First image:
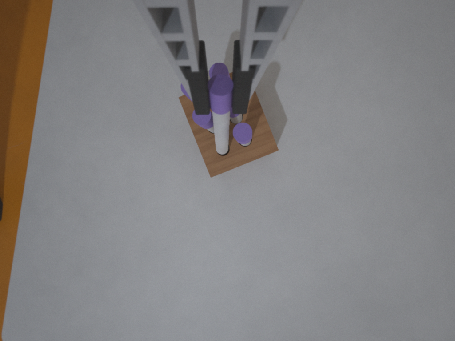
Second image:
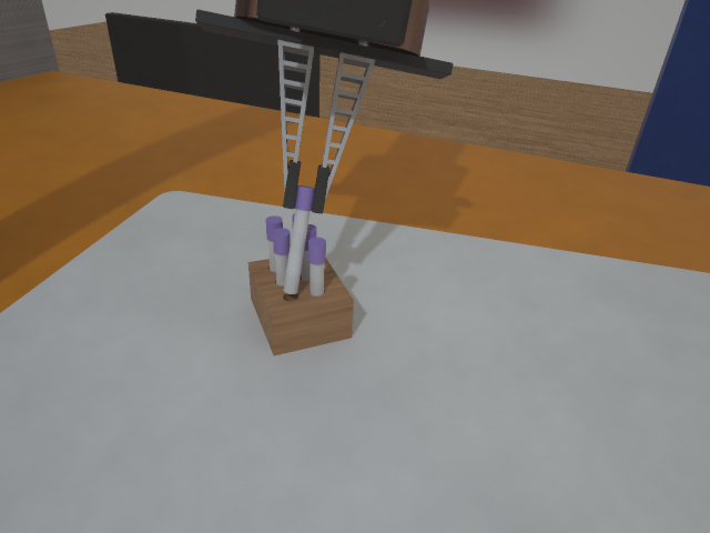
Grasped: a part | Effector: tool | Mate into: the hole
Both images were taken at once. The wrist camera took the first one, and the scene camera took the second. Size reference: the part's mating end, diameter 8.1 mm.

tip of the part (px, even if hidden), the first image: (222, 149)
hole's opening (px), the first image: (222, 148)
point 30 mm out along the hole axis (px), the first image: (214, 145)
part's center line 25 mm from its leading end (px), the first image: (221, 130)
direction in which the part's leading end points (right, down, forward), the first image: [-0.01, 0.28, 0.96]
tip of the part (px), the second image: (290, 292)
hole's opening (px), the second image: (290, 296)
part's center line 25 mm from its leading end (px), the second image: (296, 250)
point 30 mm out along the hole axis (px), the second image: (289, 252)
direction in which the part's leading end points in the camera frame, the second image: [-0.17, 0.96, 0.22]
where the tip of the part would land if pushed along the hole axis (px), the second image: (290, 296)
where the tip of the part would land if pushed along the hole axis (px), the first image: (222, 149)
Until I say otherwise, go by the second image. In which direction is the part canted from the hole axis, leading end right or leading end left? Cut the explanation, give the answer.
left
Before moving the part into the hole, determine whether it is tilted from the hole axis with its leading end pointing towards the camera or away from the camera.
towards
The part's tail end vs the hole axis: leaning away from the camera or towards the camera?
away
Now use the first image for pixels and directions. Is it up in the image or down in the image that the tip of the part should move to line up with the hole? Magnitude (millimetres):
0.3 mm up
